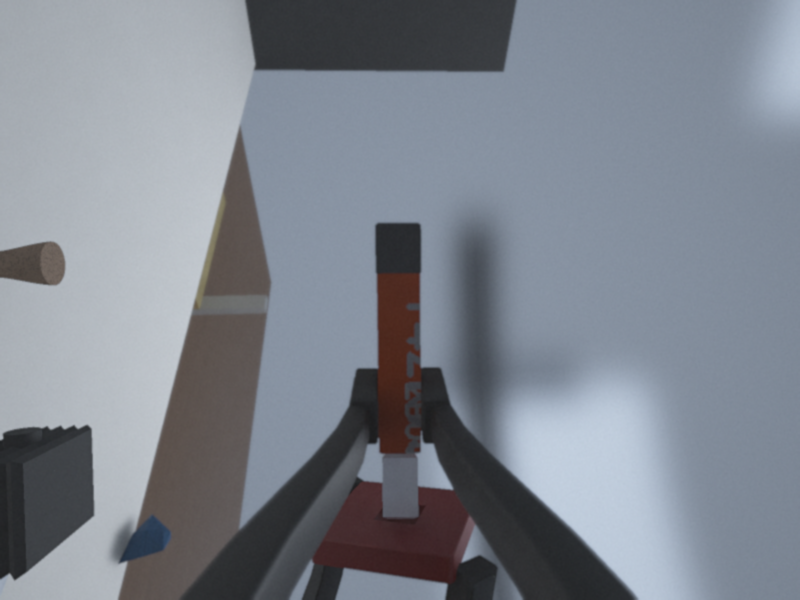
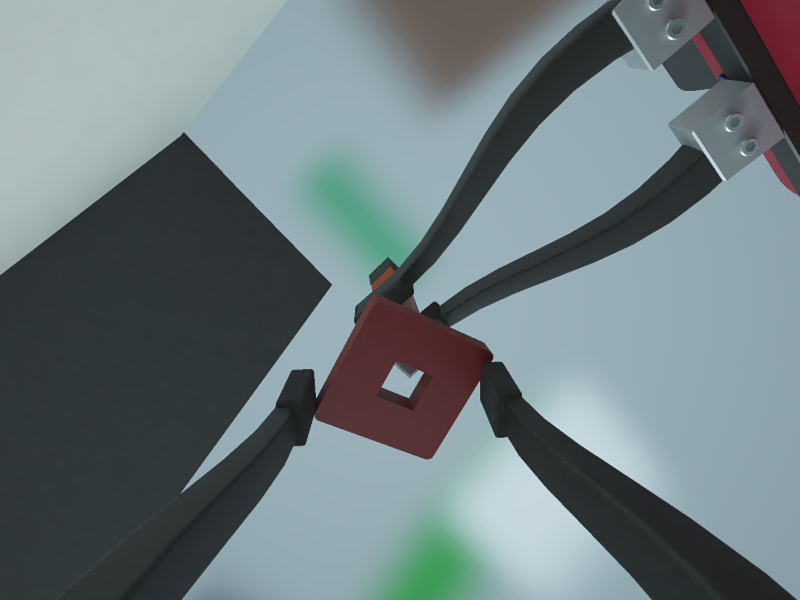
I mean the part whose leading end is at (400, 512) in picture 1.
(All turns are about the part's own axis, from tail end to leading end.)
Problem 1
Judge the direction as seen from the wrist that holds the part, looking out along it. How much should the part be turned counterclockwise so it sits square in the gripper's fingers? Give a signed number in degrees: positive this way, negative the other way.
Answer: 30
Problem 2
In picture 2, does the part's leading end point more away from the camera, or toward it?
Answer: away
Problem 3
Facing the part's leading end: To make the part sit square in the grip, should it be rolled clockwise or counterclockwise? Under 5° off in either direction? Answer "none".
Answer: clockwise
